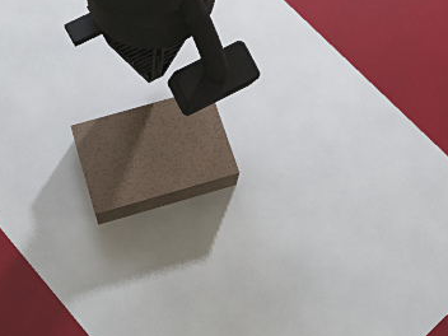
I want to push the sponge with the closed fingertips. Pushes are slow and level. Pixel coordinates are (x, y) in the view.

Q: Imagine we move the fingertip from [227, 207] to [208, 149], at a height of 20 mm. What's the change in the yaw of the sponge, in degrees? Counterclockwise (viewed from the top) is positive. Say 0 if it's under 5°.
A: 22
